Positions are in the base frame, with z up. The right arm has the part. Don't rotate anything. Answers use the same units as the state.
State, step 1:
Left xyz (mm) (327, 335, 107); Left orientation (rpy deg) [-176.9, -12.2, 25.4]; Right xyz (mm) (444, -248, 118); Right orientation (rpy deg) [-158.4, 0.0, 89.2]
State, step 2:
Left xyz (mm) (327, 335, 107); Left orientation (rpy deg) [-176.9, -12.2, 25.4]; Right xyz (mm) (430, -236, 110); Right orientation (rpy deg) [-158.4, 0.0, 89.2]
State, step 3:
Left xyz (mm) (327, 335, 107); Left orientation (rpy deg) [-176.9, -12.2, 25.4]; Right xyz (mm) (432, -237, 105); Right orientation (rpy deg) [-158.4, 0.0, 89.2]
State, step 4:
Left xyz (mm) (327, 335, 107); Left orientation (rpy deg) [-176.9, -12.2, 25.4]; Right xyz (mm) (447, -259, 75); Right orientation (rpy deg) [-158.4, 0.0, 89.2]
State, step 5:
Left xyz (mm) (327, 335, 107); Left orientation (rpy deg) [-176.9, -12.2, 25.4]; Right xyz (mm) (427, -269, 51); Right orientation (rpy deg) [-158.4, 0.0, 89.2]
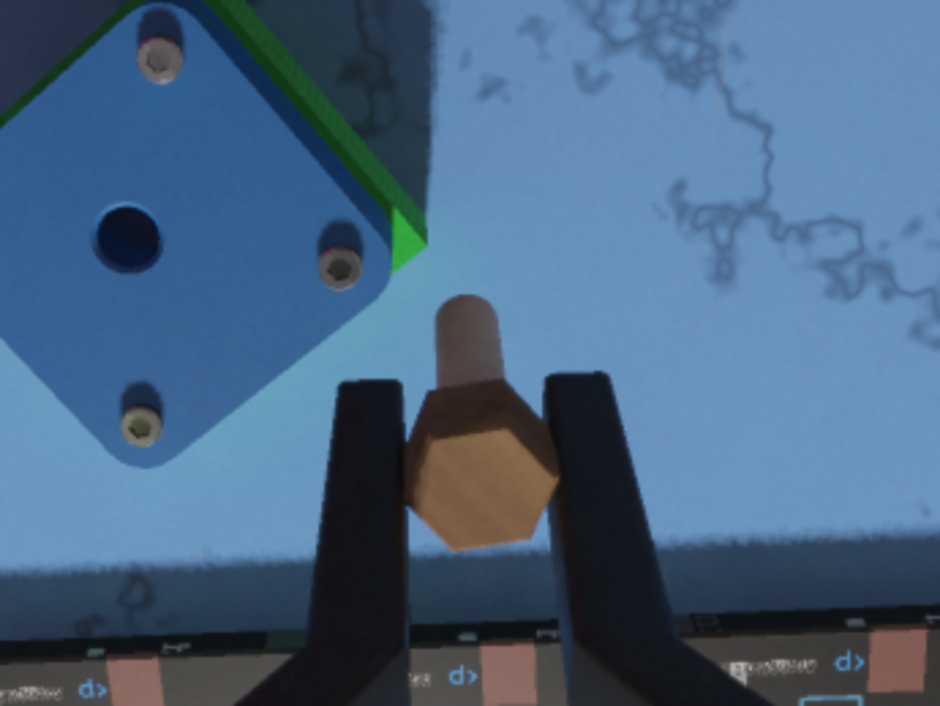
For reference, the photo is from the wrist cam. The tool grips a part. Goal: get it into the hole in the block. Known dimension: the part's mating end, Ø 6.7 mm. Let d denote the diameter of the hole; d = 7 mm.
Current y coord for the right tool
-269 mm
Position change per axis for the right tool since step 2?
(-3, -33, -59)
